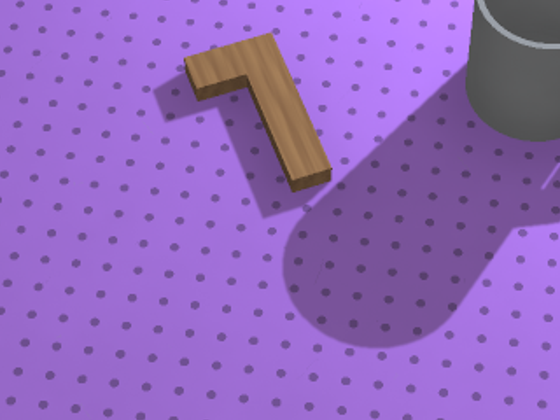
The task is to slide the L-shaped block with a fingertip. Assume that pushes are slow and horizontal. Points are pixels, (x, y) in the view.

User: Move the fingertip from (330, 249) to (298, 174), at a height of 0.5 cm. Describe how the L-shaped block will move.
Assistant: It slides along with almost no turn.
